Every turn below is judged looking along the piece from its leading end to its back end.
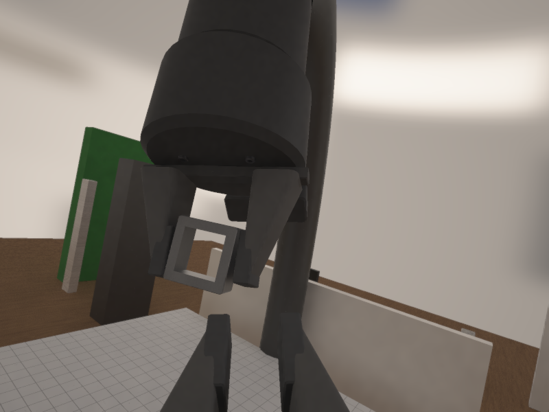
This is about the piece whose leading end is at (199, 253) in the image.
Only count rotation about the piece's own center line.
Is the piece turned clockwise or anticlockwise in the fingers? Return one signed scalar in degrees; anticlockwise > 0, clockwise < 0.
-9

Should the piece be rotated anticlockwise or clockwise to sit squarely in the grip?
anticlockwise

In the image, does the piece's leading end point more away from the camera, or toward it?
toward
